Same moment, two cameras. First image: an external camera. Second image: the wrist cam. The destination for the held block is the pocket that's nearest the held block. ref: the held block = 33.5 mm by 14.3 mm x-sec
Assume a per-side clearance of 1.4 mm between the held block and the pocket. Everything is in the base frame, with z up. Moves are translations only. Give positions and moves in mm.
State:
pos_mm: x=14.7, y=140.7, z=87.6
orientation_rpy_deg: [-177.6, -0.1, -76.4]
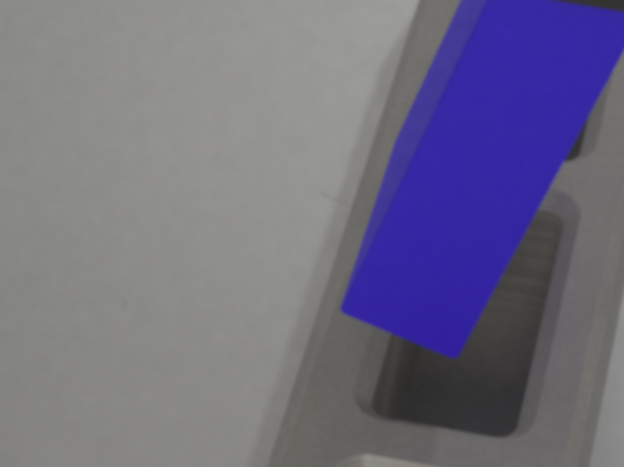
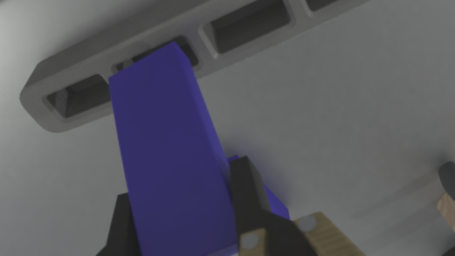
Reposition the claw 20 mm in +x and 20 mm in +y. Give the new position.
x=34.7, y=160.7, z=87.6
